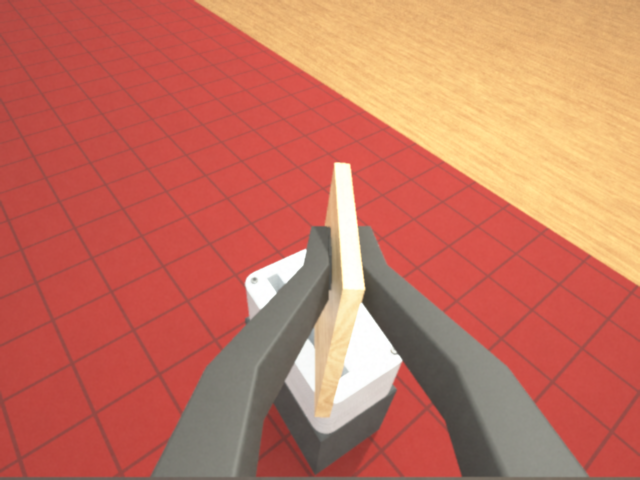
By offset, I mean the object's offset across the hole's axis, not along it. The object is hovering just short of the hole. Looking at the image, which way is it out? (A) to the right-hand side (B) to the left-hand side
A

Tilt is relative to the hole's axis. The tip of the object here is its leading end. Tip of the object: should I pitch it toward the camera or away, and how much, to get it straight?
Away, 6°

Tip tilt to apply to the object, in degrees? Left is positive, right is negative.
-3°

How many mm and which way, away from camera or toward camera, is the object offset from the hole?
15.6 mm toward the camera.

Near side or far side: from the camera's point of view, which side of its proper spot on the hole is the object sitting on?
Near side

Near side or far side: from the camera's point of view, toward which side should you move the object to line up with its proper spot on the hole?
Far side

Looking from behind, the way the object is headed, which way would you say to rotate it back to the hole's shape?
Counterclockwise.

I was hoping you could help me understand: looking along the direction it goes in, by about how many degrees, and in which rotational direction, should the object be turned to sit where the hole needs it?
33° counterclockwise

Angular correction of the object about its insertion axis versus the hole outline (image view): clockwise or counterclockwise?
counterclockwise
